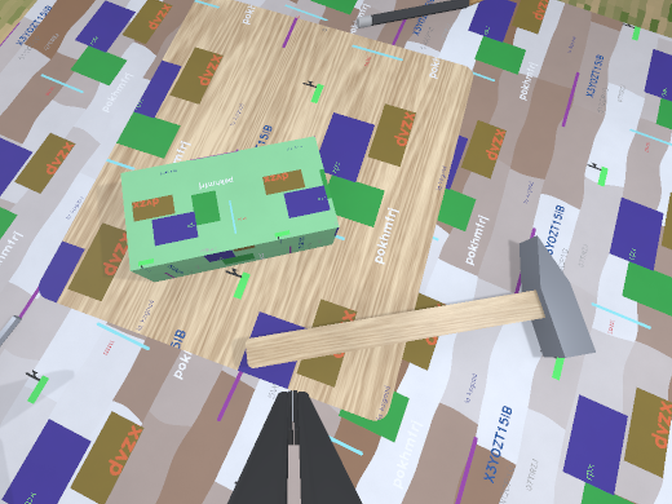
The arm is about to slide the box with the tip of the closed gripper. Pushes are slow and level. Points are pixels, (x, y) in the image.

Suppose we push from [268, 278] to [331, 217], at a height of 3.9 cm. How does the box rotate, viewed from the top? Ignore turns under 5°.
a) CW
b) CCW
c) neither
b
